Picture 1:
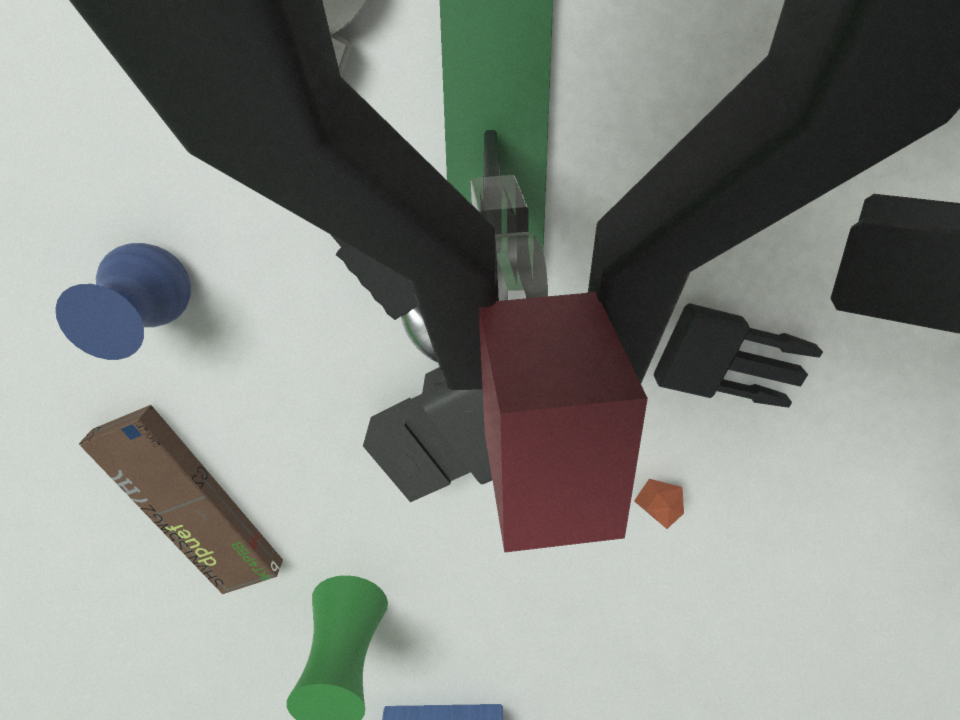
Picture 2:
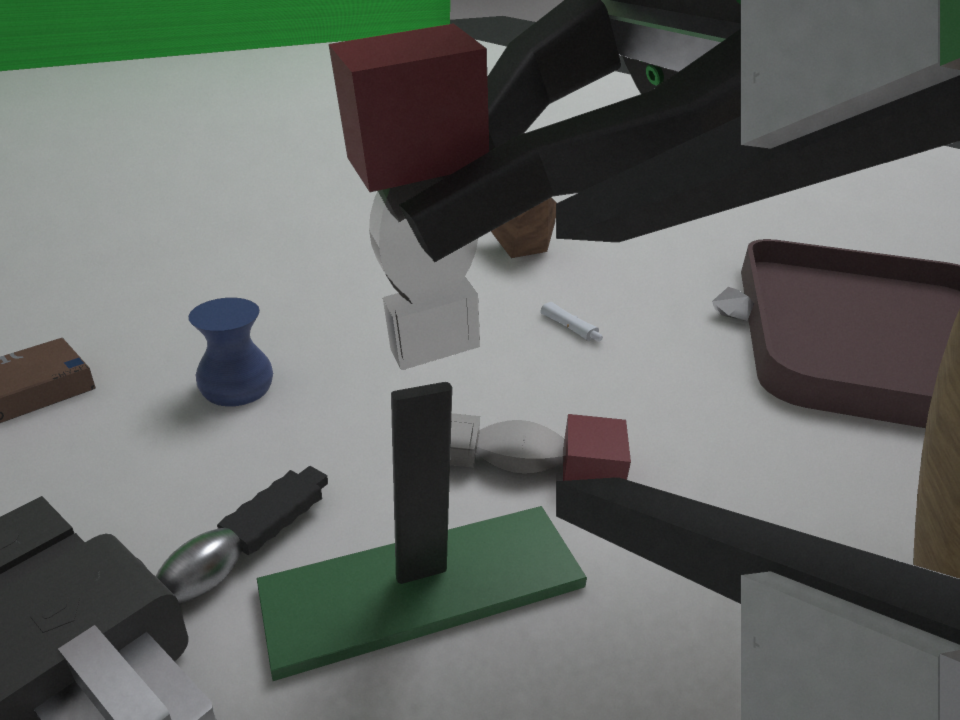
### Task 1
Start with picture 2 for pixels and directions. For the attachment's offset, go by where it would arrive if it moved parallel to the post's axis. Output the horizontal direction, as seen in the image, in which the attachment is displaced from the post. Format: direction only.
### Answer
right

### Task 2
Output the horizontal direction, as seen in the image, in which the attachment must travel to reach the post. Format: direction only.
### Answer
left

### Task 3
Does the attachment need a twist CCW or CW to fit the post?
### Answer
It needs a 2° twist CW.

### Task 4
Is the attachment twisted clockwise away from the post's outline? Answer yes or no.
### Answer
No

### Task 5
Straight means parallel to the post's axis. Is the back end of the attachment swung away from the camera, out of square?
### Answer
No

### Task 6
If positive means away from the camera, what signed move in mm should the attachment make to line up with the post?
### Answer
-1 mm

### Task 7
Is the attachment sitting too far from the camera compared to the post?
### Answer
Yes

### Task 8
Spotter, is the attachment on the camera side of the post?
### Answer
No

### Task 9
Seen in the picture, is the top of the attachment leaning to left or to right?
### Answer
left

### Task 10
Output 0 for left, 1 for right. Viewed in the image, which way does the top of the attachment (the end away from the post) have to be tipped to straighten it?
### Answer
1

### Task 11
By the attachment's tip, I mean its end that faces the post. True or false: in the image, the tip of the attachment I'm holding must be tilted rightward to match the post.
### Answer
False
